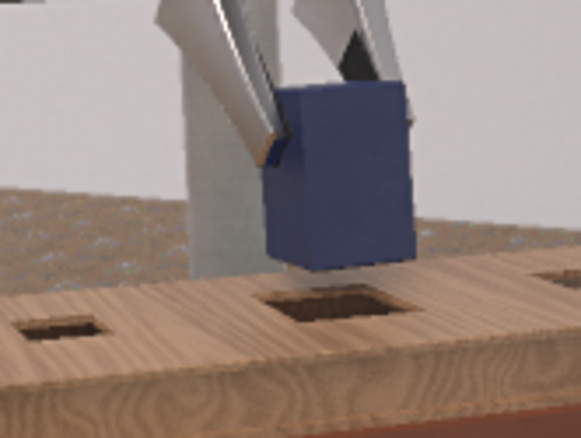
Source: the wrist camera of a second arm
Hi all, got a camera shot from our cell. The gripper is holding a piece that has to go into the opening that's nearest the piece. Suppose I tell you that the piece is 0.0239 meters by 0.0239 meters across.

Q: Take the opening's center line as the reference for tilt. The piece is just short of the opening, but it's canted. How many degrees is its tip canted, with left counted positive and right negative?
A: -3°
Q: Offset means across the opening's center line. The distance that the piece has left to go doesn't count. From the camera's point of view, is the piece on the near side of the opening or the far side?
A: The far side.
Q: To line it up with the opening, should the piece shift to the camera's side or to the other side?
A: the camera's side
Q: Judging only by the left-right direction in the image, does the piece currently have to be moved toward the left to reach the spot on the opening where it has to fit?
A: Yes
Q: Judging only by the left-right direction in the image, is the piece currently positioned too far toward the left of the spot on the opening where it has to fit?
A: No
